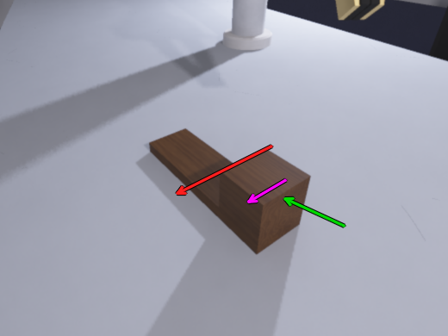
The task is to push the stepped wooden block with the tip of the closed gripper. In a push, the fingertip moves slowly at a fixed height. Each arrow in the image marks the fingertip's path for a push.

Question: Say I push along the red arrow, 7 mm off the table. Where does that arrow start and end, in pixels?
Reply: From (271, 146) to (177, 193)

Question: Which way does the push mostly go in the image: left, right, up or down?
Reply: left

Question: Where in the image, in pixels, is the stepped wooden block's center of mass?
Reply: (232, 183)

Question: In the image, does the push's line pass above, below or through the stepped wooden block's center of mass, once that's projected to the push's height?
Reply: Above it

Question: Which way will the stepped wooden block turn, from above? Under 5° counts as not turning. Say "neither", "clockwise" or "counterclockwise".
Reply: counterclockwise
